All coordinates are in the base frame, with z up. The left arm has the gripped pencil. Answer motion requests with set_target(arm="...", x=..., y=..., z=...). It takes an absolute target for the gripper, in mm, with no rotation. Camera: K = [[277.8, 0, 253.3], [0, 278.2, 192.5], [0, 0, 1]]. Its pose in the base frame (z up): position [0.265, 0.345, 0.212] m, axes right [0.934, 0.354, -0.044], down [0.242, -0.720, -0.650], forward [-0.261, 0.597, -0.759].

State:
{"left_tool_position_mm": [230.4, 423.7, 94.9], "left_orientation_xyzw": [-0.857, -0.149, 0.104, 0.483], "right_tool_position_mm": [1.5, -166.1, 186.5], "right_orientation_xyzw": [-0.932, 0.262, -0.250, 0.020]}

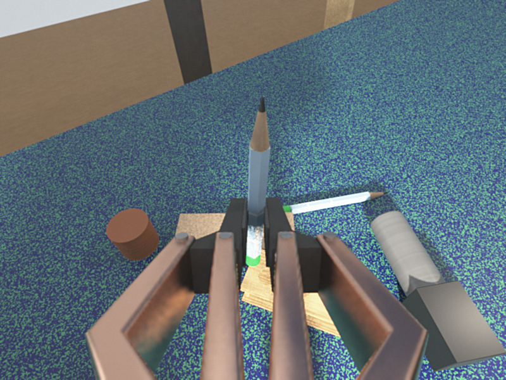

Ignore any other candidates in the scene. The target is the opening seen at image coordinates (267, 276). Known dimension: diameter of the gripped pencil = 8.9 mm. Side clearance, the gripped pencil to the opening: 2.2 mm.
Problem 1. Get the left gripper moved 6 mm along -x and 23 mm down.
set_target(arm="left", x=224.4, y=423.7, z=71.9)
